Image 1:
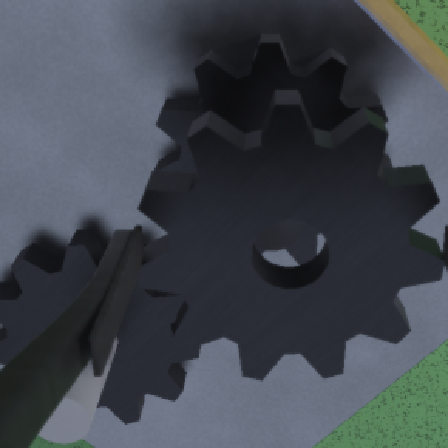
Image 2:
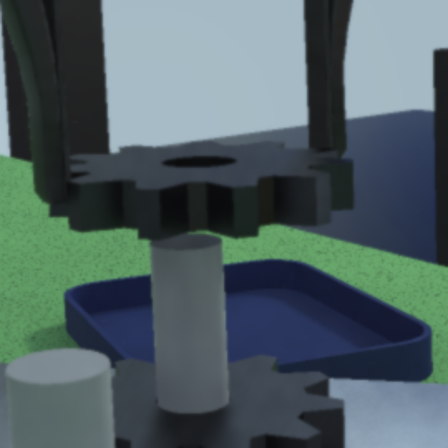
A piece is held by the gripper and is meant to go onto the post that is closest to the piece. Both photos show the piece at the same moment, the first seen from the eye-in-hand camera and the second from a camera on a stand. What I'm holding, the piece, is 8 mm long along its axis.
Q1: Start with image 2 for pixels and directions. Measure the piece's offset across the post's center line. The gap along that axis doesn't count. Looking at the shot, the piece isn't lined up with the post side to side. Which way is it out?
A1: Right
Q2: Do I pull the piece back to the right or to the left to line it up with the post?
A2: left
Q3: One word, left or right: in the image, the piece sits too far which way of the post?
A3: right
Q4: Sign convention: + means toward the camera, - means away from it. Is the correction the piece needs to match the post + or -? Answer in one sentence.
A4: The correction is +.
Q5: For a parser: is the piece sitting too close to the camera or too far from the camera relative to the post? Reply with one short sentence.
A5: It is too far from the camera.
